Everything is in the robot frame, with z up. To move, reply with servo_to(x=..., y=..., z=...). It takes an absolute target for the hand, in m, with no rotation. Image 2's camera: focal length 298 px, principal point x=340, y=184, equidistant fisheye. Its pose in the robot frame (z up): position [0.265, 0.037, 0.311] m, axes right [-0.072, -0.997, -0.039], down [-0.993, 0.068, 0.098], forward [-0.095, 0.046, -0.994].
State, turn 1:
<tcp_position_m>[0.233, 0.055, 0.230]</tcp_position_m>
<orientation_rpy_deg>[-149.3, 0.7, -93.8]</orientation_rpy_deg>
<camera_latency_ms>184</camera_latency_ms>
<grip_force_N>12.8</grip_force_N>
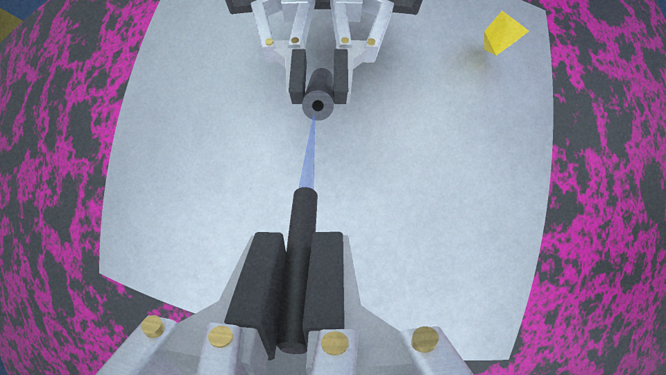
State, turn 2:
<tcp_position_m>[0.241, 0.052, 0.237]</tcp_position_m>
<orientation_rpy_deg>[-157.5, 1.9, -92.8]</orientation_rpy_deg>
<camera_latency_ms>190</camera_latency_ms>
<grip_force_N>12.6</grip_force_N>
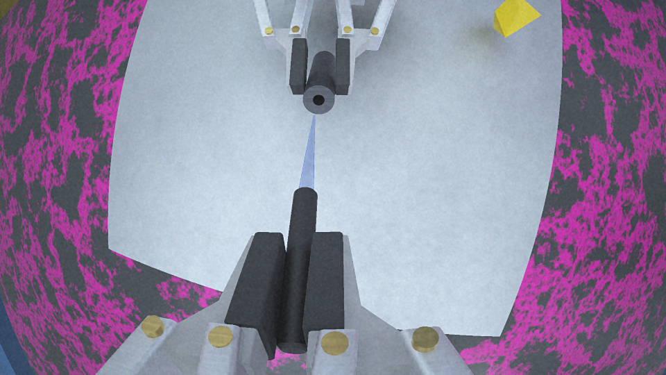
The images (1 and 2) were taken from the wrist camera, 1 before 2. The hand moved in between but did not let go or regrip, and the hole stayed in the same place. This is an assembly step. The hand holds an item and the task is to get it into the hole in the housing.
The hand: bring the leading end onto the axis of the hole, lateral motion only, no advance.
servo_to(x=0.240, y=0.051, z=0.236)
